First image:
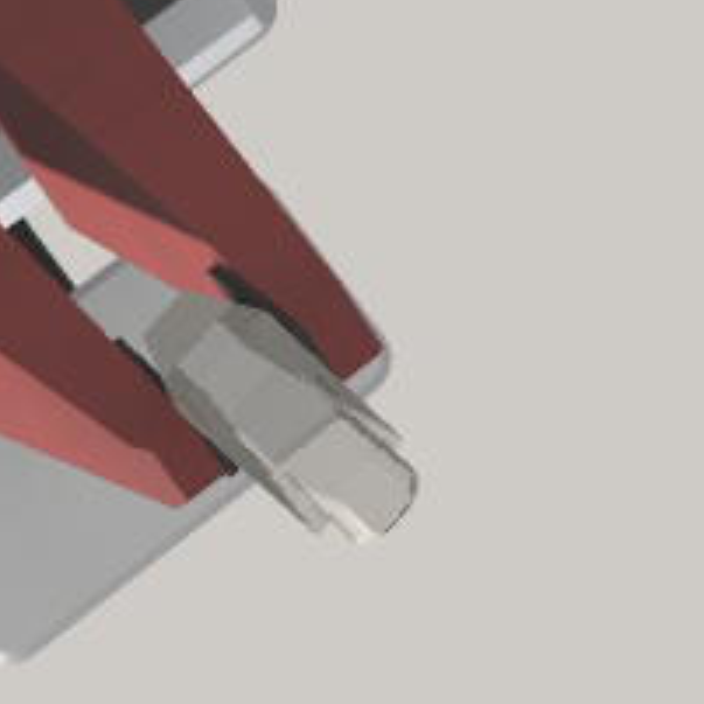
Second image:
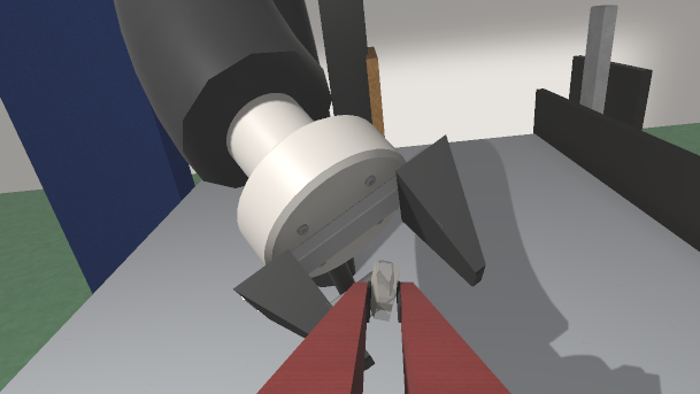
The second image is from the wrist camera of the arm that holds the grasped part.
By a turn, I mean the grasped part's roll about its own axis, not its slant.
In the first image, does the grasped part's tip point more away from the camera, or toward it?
toward

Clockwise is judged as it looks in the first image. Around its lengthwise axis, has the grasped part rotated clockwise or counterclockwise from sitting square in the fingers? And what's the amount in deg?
counterclockwise, 11.8 degrees

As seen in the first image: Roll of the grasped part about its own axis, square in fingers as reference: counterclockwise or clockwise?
counterclockwise
